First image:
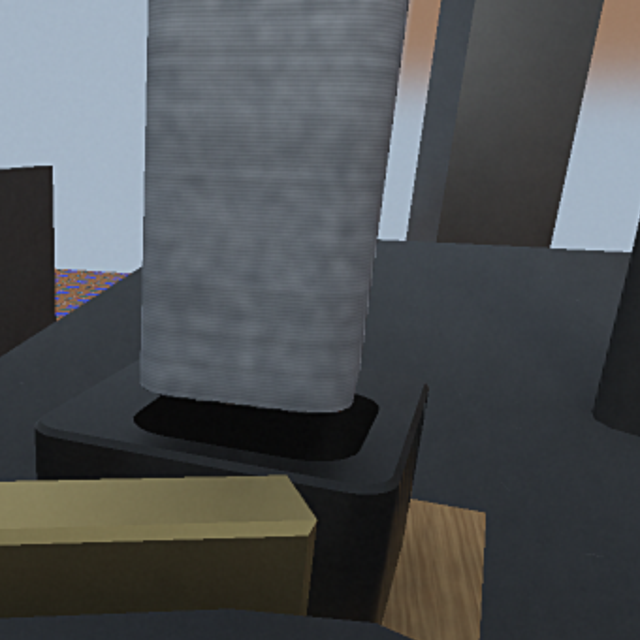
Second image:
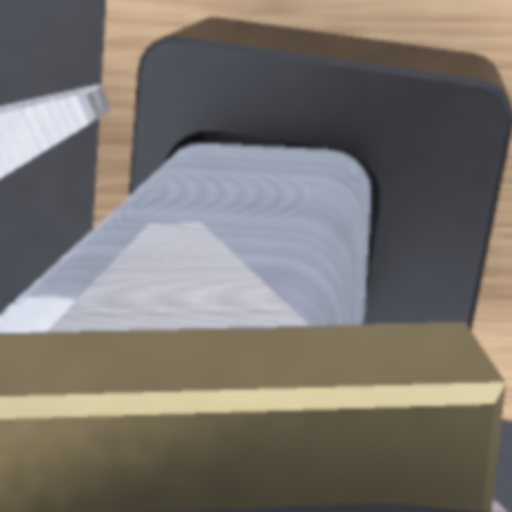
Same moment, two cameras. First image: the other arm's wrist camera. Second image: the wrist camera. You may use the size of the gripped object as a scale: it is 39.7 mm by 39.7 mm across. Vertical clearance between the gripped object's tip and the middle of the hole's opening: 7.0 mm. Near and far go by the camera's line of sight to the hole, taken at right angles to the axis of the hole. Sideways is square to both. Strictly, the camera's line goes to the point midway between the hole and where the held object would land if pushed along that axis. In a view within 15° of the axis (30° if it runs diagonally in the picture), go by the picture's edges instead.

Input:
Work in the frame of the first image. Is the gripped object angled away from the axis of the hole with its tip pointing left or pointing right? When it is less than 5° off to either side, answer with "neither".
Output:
neither
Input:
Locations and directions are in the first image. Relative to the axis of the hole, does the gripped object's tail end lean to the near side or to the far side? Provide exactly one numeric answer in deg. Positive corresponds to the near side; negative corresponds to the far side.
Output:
0.0
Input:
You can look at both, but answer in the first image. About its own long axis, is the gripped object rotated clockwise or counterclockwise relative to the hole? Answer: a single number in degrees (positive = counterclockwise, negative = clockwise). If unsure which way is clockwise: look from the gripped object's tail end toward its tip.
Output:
5.7
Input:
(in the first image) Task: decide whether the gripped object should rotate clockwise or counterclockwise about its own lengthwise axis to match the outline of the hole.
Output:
Clockwise
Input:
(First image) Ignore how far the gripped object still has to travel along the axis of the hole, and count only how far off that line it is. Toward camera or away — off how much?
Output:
2 mm away from the camera.
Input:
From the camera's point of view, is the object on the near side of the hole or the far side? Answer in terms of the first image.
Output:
The far side.
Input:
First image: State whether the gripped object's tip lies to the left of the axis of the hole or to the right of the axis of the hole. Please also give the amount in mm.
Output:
2 mm left
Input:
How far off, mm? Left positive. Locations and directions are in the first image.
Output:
2 mm
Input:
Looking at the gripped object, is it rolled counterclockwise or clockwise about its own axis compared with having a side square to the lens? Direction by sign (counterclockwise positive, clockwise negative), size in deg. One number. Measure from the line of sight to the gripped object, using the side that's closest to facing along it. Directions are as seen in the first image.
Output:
-9.1
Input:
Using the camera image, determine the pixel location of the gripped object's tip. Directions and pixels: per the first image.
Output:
[254, 375]
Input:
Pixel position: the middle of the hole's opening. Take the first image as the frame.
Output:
[260, 411]
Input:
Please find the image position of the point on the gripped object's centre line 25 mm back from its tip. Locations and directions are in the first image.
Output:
[264, 247]
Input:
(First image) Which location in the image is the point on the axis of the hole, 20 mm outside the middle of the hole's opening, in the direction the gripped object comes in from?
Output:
[268, 312]
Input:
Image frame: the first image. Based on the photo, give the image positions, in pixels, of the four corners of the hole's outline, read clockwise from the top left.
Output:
[115, 427], [195, 369], [385, 396], [351, 469]
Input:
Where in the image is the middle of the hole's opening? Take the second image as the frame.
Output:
[263, 246]
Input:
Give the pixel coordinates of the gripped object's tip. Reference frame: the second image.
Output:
[264, 247]
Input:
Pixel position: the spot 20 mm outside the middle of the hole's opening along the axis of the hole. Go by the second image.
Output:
[246, 278]
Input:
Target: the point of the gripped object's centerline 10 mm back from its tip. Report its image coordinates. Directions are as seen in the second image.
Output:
[256, 264]
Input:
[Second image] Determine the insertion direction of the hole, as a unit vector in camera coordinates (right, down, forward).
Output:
[0.14, -0.34, 0.93]
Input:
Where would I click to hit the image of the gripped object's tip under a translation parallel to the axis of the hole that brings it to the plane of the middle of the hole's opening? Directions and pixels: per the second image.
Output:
[270, 237]
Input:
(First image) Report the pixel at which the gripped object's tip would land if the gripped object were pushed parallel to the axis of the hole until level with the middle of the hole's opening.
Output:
[252, 408]
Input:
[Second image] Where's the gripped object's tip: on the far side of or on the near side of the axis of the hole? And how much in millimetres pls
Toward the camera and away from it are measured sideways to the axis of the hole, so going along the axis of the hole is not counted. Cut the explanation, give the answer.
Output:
2 mm to the near side
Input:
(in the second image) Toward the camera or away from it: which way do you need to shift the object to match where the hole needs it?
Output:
Away
